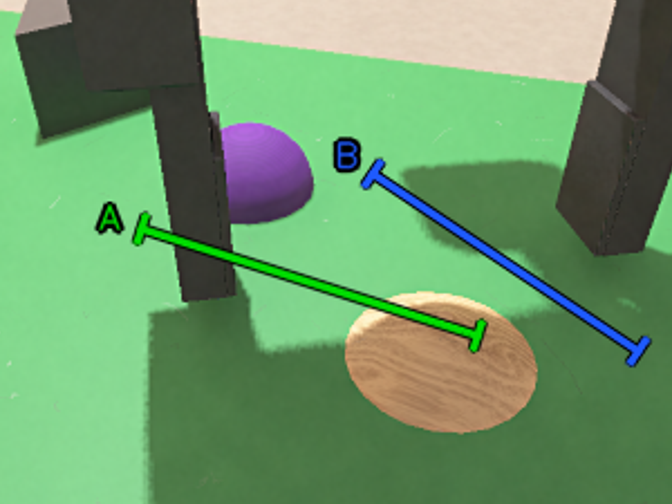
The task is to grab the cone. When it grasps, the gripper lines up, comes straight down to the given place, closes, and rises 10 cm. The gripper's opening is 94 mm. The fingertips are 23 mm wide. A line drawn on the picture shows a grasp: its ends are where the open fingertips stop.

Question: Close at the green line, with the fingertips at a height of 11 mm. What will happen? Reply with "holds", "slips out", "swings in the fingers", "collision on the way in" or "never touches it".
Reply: slips out
